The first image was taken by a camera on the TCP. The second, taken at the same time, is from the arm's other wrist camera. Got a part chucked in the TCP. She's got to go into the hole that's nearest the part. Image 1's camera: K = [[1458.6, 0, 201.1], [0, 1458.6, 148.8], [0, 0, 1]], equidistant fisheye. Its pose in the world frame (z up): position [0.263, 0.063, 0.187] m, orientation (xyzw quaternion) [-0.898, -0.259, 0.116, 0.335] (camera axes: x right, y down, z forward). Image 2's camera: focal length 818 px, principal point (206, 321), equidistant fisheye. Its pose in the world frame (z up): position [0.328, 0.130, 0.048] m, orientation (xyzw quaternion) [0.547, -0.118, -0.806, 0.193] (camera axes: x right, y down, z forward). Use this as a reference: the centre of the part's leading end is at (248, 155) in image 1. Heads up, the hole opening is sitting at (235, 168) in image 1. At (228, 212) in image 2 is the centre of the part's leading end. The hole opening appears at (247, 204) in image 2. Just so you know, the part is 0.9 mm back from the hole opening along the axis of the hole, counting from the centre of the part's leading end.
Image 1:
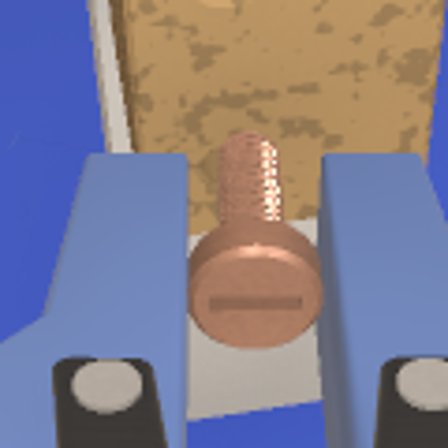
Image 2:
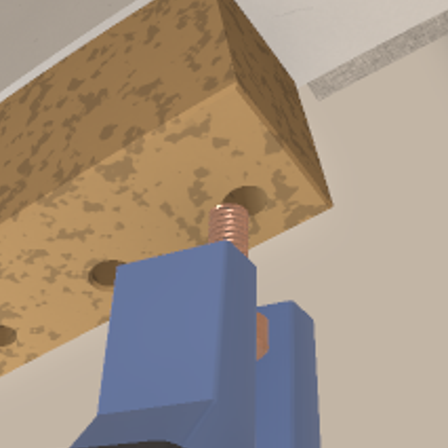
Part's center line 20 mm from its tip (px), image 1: (254, 290)
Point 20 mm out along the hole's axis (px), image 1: (274, 337)
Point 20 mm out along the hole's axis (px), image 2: (268, 311)
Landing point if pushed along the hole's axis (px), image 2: (228, 208)
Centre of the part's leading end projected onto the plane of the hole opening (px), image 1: (246, 148)
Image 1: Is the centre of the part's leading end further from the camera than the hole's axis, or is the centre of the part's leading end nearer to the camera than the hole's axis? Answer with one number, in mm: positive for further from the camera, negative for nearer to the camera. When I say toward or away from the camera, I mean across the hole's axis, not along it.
-2.5
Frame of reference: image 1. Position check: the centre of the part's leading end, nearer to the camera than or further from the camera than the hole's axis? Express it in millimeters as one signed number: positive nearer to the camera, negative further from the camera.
2.5
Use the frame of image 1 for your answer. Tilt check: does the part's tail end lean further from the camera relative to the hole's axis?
No
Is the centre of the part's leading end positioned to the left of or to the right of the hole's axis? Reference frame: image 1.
Right
